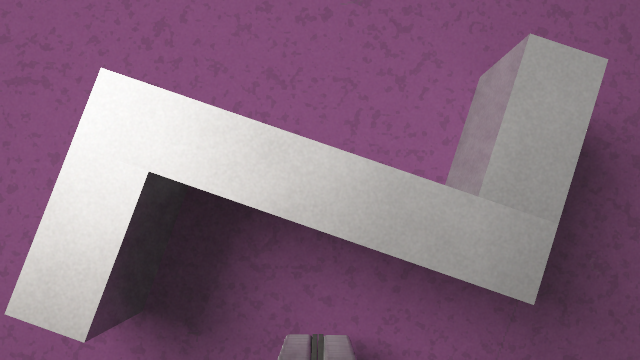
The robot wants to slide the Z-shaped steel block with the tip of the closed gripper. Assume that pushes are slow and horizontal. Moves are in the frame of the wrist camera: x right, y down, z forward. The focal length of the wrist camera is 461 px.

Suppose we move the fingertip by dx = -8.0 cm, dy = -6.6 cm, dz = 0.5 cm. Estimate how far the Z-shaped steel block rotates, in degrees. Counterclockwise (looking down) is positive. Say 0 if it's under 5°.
-31
